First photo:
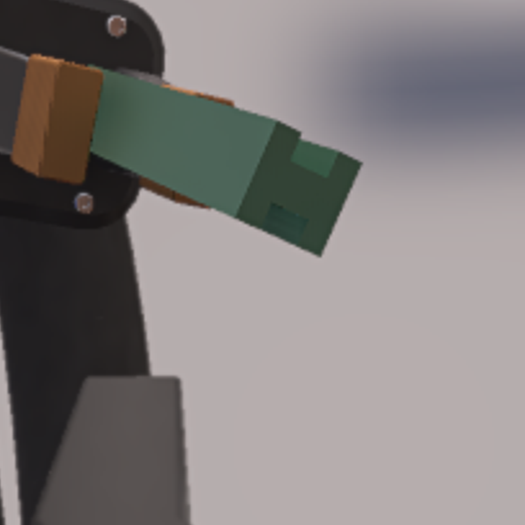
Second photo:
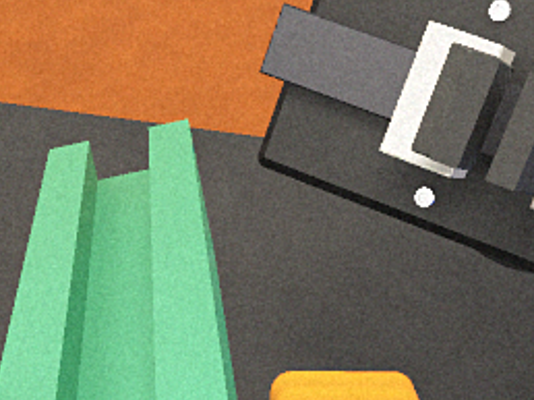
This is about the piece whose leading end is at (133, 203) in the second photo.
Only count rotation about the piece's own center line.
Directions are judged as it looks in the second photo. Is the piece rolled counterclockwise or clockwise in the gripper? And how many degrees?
13° counterclockwise
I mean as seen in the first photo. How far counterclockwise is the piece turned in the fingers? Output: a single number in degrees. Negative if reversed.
-13
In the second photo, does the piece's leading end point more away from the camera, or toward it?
Away
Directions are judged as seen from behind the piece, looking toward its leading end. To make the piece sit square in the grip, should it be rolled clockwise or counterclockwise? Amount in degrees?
13° clockwise
